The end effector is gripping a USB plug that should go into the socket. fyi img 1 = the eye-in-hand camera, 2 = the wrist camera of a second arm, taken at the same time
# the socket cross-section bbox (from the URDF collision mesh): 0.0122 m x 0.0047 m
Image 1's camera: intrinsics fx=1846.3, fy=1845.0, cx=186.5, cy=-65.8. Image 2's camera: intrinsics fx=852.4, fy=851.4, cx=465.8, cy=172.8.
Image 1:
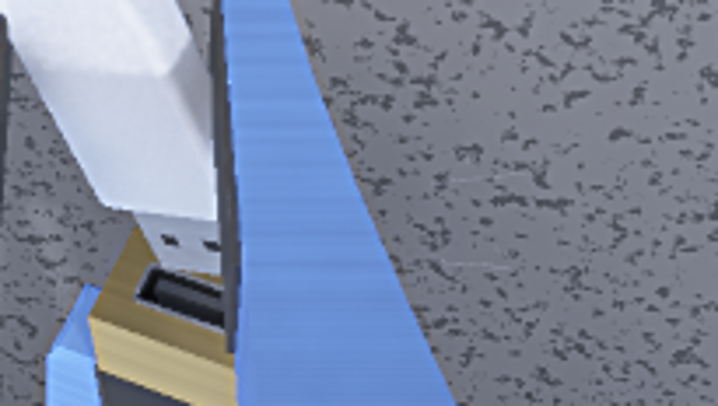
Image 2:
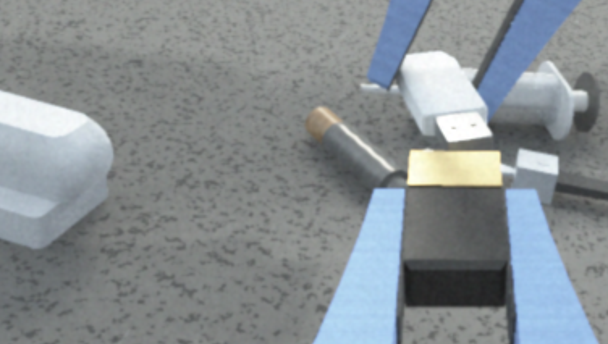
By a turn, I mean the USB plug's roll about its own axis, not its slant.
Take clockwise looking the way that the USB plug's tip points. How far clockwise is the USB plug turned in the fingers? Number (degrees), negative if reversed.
25.6

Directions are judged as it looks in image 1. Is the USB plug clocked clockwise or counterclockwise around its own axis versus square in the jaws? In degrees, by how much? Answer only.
clockwise, 25.6°

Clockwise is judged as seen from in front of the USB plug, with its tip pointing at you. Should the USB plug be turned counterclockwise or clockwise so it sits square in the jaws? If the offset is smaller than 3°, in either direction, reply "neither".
clockwise

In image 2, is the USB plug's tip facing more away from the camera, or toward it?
toward
